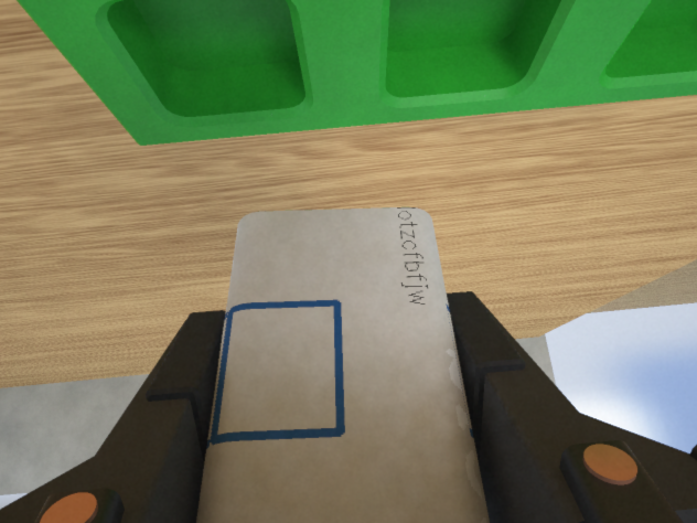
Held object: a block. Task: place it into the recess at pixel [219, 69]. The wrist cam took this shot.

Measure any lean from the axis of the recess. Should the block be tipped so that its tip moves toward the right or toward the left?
Its tip should move toward the left.

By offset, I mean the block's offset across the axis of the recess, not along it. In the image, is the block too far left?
No

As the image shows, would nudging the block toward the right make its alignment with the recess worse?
Yes

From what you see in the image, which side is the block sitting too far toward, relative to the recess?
The right

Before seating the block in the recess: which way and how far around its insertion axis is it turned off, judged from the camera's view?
clockwise 3.0°

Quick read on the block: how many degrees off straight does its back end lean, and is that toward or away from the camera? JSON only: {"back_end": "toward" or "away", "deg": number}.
{"back_end": "toward", "deg": 17.3}

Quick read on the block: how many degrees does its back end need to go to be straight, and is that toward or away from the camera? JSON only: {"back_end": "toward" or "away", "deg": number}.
{"back_end": "away", "deg": 17.3}
